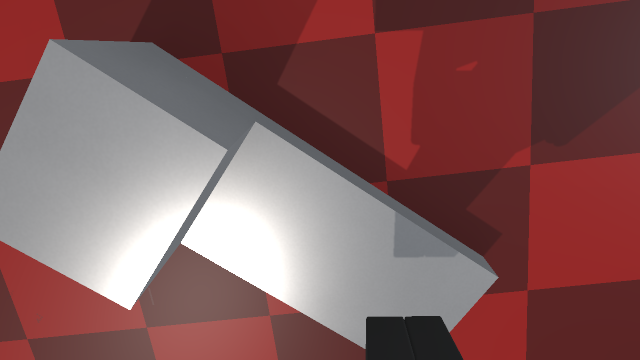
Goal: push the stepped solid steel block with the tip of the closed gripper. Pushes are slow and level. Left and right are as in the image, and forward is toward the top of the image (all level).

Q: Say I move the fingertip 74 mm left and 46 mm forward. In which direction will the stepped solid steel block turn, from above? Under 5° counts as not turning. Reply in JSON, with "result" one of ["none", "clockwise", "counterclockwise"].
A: {"result": "none"}
